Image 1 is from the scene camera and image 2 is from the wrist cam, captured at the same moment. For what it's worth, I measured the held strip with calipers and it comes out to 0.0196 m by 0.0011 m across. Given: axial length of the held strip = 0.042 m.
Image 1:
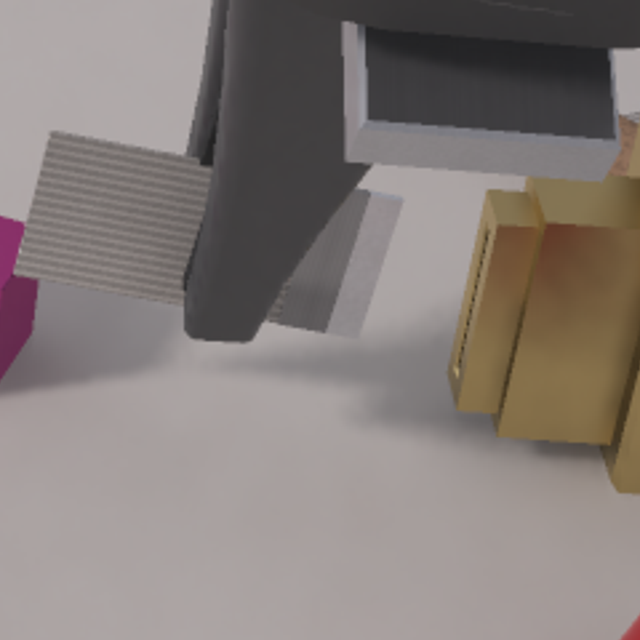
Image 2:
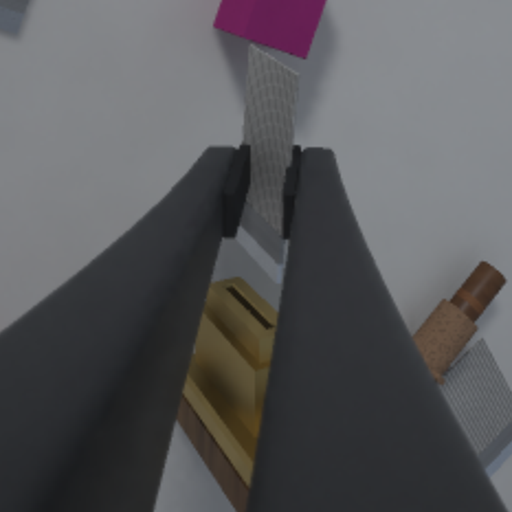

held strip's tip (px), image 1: (380, 269)
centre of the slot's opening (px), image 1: (471, 300)
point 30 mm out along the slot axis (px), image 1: (221, 282)
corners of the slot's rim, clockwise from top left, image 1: (486, 224), (488, 232), (457, 375), (455, 366)
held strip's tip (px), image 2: (256, 258)
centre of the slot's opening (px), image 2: (249, 305)
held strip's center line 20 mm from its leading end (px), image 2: (264, 166)
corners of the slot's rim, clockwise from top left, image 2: (225, 286), (232, 284), (275, 326), (267, 328)
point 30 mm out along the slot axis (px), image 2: (248, 166)
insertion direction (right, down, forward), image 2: [-0.01, 0.98, 0.18]
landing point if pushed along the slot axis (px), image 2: (256, 312)
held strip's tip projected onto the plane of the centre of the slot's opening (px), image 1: (476, 276)

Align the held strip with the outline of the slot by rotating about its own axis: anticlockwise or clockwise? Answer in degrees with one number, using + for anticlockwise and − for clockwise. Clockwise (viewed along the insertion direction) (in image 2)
0

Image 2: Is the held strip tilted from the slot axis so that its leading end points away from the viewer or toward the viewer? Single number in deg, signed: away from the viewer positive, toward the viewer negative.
5

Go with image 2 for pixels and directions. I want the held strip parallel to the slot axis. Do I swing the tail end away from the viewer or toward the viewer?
away

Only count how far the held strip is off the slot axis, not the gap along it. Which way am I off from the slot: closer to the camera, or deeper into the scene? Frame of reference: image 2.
Closer to the camera.

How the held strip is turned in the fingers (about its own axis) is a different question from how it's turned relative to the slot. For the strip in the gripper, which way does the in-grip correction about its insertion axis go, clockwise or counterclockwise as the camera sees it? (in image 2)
clockwise

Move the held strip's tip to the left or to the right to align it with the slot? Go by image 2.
left

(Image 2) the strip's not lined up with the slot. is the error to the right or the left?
to the right
